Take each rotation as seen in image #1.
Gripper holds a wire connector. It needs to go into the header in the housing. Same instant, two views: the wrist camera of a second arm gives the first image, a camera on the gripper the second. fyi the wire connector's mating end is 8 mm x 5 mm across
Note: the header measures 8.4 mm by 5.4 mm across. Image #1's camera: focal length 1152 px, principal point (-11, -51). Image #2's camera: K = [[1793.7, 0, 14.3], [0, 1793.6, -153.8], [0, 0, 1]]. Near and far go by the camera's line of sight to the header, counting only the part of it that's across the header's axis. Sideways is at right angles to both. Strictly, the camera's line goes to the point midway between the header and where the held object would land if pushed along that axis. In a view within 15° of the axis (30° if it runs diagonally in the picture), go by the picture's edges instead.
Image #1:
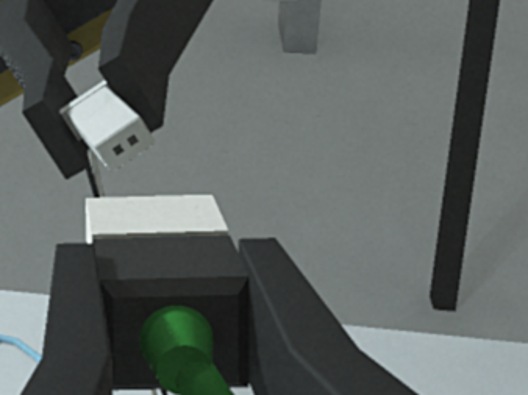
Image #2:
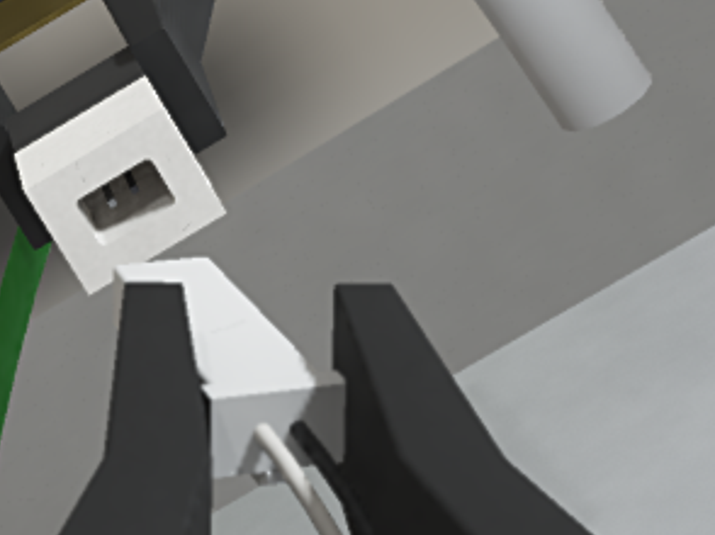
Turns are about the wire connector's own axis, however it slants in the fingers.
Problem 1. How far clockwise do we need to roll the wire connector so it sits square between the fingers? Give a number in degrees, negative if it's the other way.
-0.2
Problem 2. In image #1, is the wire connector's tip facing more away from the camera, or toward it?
Toward
